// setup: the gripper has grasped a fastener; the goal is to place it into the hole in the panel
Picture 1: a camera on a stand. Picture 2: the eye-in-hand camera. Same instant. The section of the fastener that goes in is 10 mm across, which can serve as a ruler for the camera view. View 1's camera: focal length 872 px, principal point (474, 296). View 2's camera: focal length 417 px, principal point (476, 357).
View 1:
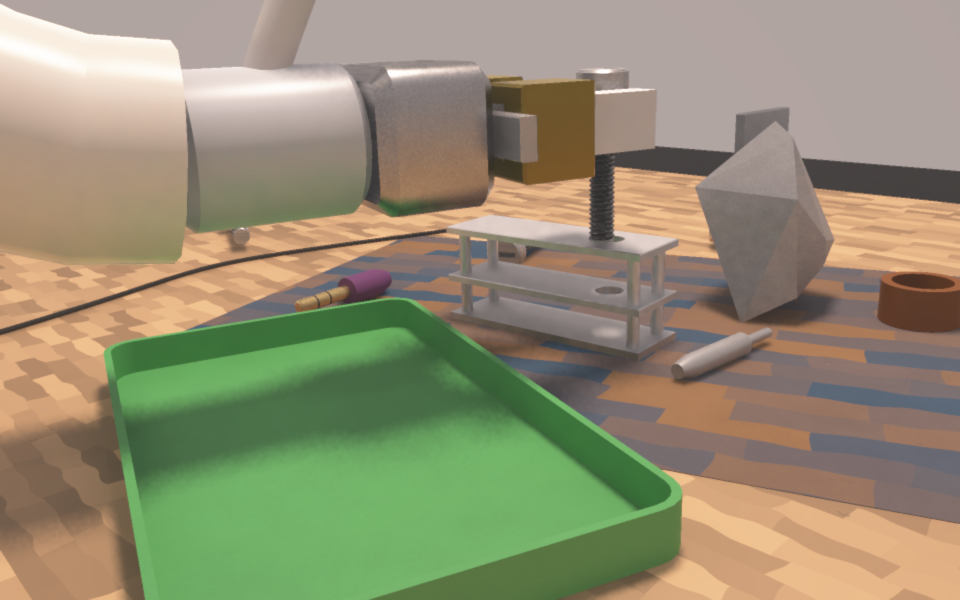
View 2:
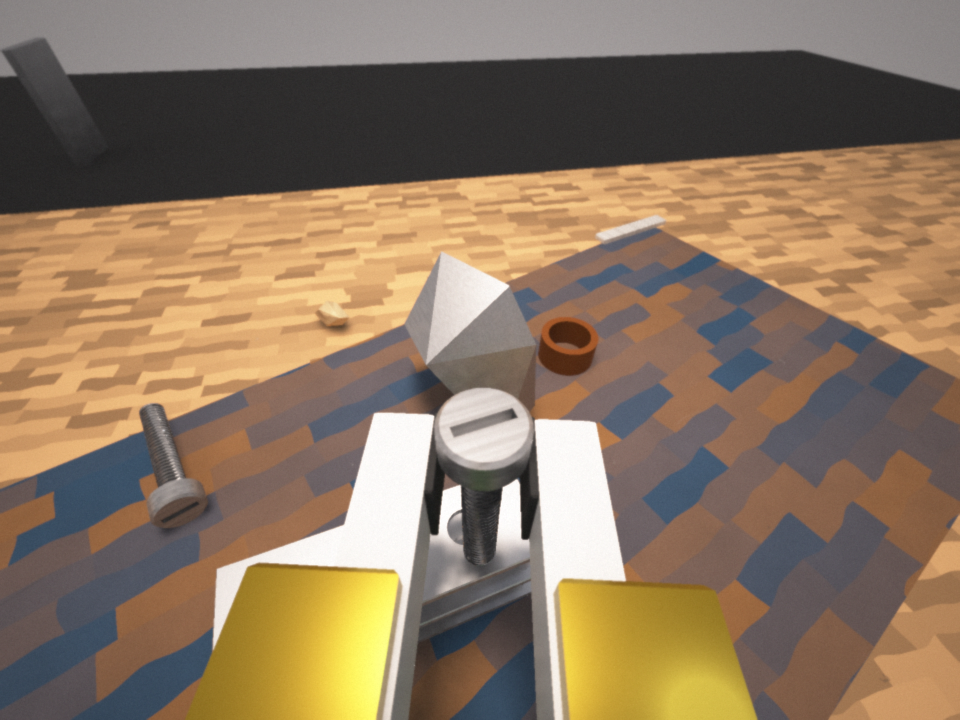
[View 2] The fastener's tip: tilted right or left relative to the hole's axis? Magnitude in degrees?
0°
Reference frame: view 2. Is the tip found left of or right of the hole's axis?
Right
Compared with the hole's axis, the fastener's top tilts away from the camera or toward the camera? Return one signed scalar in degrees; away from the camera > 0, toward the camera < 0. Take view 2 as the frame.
0
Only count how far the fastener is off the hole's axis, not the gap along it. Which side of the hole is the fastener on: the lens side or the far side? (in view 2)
the lens side
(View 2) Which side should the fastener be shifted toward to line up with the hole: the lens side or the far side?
the far side
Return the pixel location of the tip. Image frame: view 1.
(601, 240)
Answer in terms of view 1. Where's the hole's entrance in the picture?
(609, 238)
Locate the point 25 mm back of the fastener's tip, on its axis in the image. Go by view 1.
(601, 174)
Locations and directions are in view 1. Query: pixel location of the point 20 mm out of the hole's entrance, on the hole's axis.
(610, 188)
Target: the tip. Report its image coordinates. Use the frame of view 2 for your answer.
(479, 549)
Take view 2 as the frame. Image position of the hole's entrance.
(465, 526)
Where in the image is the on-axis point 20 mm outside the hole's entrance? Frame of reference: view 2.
(464, 496)
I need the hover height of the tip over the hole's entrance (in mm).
1.4
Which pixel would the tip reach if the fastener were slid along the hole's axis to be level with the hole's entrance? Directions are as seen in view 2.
(479, 551)
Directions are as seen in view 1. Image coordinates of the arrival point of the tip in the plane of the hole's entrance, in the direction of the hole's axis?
(601, 243)
